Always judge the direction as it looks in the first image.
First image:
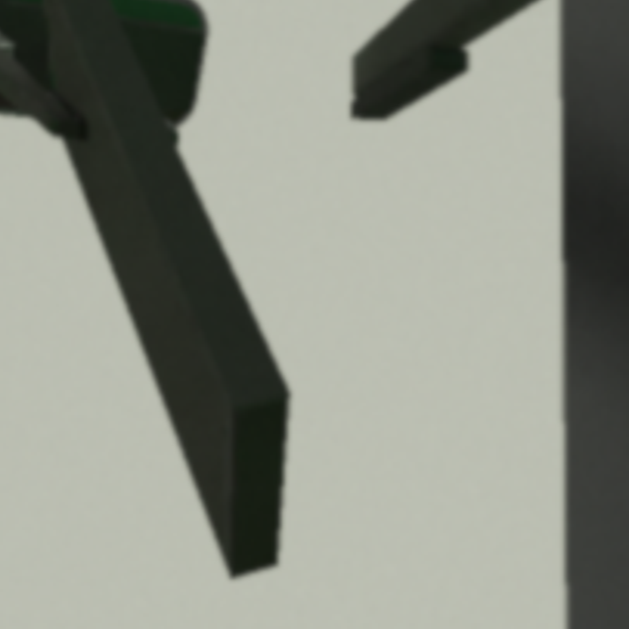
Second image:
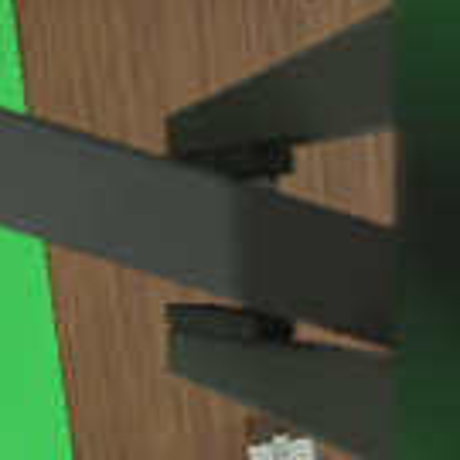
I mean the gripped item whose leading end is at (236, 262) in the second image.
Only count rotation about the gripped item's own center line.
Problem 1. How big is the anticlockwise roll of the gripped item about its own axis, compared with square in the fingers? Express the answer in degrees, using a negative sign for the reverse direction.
+18

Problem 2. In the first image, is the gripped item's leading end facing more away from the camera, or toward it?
toward
